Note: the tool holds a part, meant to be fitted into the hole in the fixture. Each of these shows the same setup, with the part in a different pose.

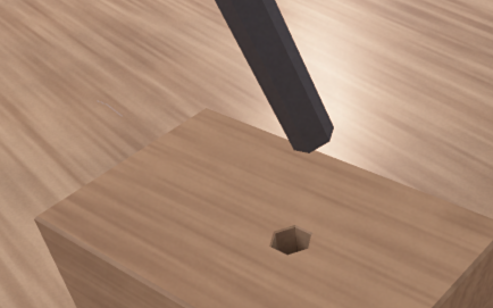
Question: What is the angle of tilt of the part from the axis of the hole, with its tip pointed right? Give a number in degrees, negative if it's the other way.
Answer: 19.2

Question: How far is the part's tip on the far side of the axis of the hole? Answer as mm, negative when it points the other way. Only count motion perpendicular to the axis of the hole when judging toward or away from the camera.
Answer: -1.6

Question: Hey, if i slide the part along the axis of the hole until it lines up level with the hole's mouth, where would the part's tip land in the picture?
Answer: (322, 241)

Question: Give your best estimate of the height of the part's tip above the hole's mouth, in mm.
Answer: 25.4

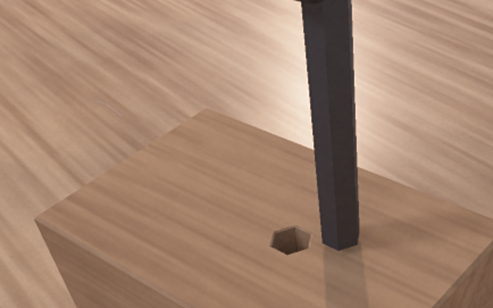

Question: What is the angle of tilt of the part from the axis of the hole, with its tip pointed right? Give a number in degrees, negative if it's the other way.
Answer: 0.0

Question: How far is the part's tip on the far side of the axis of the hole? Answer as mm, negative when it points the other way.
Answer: -2.2

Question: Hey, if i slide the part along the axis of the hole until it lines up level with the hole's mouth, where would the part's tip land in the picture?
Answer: (341, 241)

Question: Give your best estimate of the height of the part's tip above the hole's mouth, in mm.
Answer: 1.1

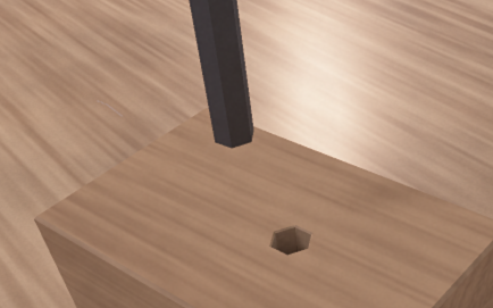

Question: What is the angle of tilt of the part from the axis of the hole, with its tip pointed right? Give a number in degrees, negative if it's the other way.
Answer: -1.5

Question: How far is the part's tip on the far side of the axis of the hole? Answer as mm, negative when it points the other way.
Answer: 10.9

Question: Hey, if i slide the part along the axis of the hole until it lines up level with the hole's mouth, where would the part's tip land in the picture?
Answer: (249, 215)

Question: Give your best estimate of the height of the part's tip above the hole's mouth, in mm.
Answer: 20.6

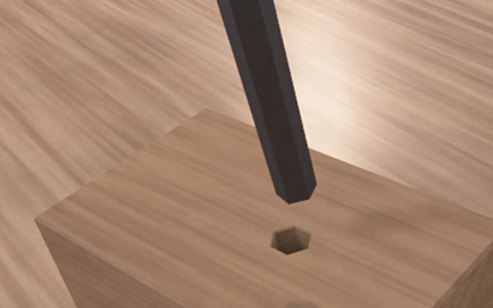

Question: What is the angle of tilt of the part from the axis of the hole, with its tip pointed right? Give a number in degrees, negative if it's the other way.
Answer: 6.6

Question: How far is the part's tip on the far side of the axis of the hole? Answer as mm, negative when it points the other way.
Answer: 1.9

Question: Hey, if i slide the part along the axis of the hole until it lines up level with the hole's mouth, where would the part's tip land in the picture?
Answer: (301, 232)

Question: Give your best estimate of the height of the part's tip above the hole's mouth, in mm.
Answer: 11.7

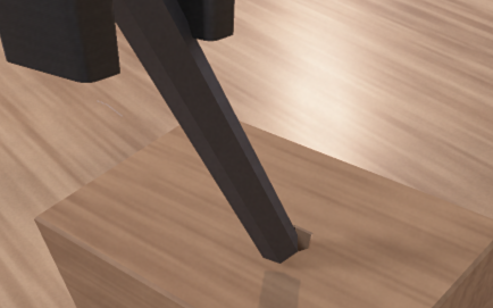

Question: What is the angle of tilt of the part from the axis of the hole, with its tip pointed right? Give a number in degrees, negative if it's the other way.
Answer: 13.1

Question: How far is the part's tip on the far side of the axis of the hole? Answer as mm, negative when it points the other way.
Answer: -5.5

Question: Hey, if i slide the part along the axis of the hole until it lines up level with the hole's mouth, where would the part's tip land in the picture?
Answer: (282, 257)

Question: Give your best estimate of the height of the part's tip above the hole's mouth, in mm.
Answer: 3.2

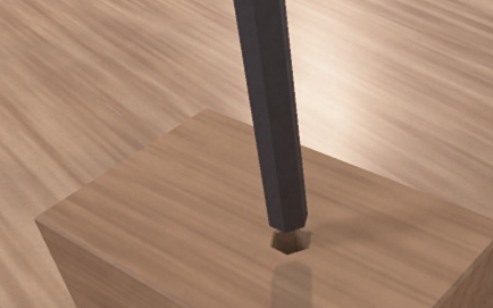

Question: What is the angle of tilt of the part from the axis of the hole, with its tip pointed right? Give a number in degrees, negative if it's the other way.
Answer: 0.0

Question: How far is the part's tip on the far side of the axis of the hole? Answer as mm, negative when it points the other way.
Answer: 0.0

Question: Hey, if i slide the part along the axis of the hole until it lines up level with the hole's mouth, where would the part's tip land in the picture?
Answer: (291, 239)

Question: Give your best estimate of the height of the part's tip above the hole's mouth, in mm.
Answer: 5.5

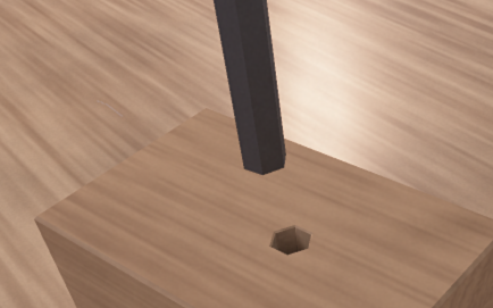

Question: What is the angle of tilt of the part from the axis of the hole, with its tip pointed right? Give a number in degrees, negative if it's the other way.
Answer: 0.0

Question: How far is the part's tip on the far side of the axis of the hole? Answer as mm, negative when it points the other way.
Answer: -4.7

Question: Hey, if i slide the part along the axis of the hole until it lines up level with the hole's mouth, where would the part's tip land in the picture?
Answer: (279, 255)

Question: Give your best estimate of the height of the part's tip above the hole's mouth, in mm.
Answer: 23.6

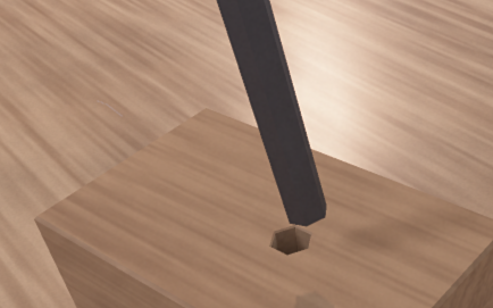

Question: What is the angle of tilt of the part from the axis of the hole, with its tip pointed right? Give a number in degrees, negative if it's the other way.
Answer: 9.3

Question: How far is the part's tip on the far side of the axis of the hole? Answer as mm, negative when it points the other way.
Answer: -3.5

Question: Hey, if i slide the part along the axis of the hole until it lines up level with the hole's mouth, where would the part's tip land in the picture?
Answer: (311, 247)

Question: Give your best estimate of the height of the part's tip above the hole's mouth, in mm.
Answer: 9.1
